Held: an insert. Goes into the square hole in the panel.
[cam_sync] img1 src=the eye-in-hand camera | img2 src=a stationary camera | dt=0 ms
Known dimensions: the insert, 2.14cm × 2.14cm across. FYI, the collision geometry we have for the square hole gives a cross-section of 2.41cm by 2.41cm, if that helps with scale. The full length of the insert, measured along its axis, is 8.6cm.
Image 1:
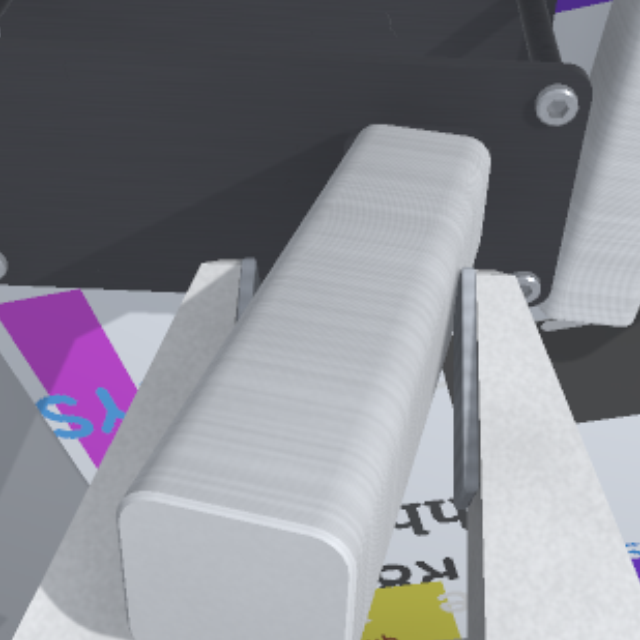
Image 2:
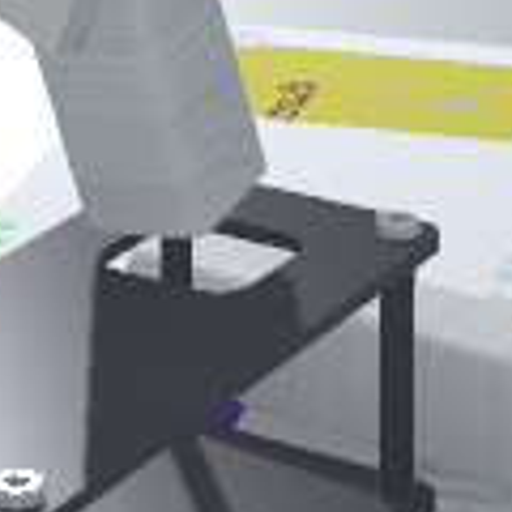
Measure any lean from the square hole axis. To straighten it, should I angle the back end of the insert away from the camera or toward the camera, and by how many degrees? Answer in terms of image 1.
Away from the camera, 10 degrees

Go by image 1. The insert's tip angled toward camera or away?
away

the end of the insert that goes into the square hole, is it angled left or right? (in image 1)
right

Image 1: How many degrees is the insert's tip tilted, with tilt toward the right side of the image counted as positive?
12°

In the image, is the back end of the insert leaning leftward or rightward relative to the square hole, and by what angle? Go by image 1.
Leftward, 12°

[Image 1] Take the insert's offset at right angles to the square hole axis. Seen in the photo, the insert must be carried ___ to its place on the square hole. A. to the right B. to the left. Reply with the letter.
B

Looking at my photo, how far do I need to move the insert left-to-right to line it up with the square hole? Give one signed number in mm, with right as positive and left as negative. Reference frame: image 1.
-0.8 mm

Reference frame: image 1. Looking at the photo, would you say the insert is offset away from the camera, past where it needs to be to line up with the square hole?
No
